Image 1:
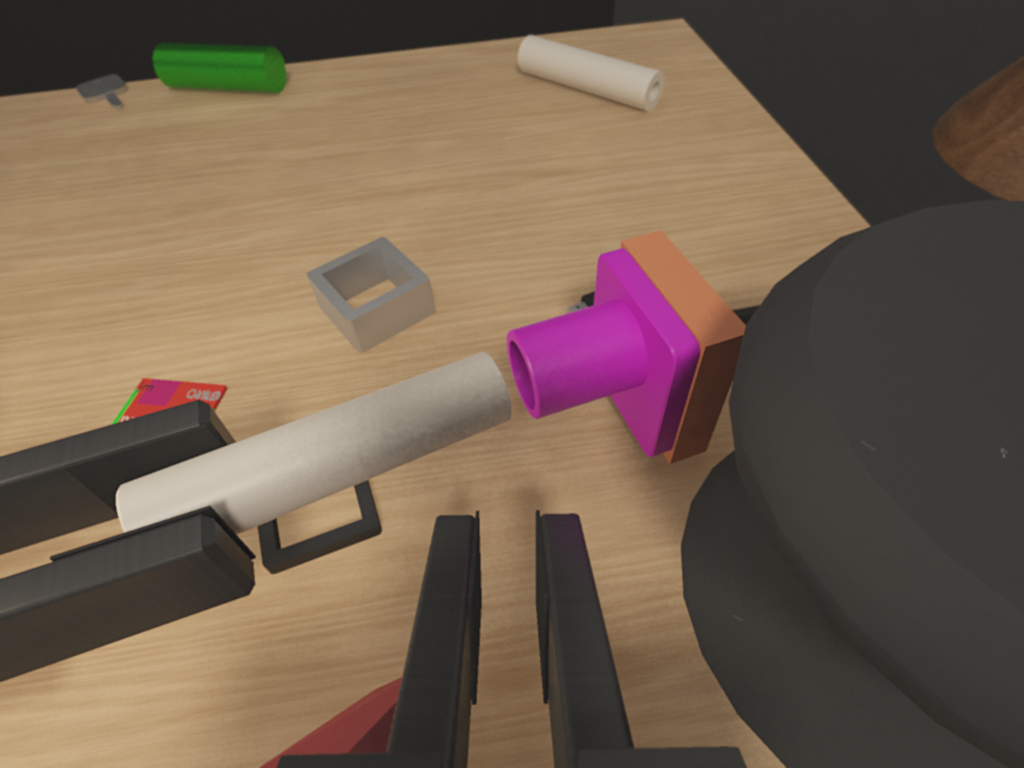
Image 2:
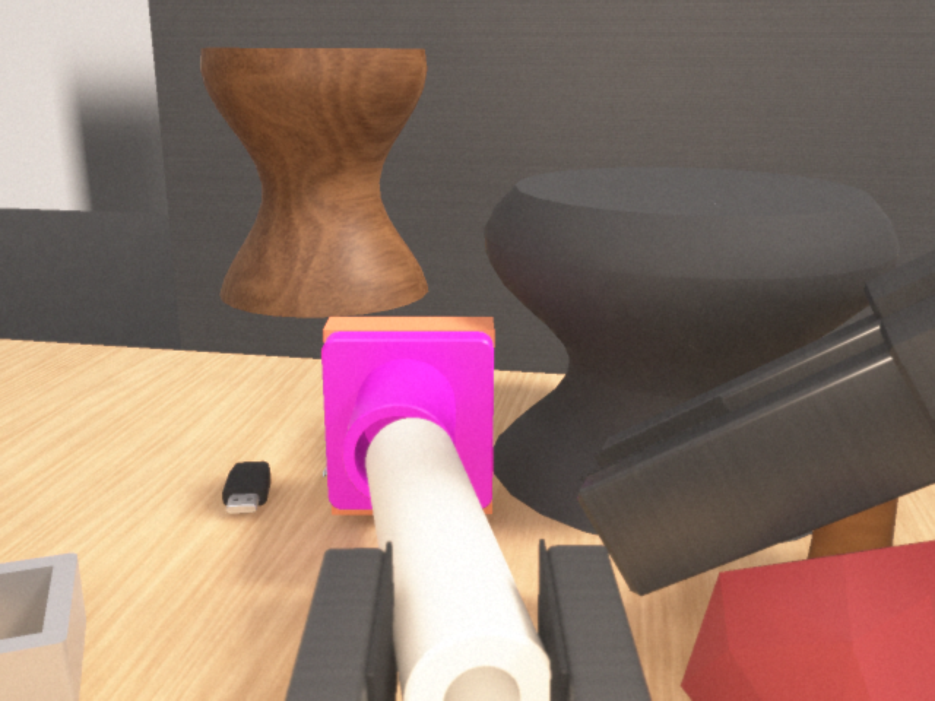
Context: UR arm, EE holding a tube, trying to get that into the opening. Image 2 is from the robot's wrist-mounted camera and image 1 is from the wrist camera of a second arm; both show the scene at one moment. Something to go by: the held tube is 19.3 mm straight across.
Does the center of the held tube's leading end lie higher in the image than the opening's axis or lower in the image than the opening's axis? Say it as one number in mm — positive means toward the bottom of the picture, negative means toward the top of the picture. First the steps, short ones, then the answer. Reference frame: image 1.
Tip at [493, 387], opening at [521, 375]
Gap along the axis ≈ 9.0 mm
Pushed straight in, it lands at [525, 377]
Its miss has a component of 2.8 px toward the bottom of the picture
Scale that way ≈ 3.73 px/mm
Offset = 2.8 / 3.73 = 0.8 mm
Answer: 0.8
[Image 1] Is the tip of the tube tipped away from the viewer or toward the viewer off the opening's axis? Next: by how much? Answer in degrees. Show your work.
If it were straight, the tube would be seen about 81° from end-on
It's seen about 72° from end-on
Its rear end leans 81 - 72 = 9° toward the viewer, so its tip points away from the viewer
Answer: Away, 9°
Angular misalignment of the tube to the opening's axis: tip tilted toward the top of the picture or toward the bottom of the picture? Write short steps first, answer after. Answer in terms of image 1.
Tip at [493, 387]
50 mm back along its center line: [304, 461]
If it were straight, that would be at [302, 446]
The difference has a component of 14.6 px toward the bottom of the picture
At about 4.17 px/mm, that's 14.6 / 4.17 = 3.5 mm
Its rear end leans asin(3.5 / 50) = 4° that way, so its tip points toward the top of the picture
Answer: Up
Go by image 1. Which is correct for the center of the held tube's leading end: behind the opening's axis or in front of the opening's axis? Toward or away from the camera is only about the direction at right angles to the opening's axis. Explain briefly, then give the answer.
Image 1: tip at [493, 387], opening at [521, 375]
Image 2: tip at [411, 461], opening at [398, 457]
Let g be the gap along the axis, d the offset away from image 1's camera, and s the offset downward in image 1
s ≈ 0.8 mm
In image 1 it looks 7.9 mm out along the axis: 0.98 g + 0.2 d = 7.9
In image 2 it looks 0.5 mm out along the axis: 0.42 g + 0.79 d + 0.45 s = 0.5
Solving: g = 9.0 mm, d = -4.6 mm
Answer: In front
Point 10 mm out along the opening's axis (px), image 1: [486, 386]
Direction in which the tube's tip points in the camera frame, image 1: [0.88, -0.35, 0.33]
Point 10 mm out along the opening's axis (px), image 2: [395, 476]
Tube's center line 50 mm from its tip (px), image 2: [442, 568]
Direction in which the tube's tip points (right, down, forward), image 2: [-0.16, -0.22, 0.96]
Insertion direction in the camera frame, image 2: [-0.01, -0.30, 0.95]
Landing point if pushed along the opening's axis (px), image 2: [413, 444]
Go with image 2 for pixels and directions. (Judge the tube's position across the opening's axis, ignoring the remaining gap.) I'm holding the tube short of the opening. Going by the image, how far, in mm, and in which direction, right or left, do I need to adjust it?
2.9 mm, left
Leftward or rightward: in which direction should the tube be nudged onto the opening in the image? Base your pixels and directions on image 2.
Leftward
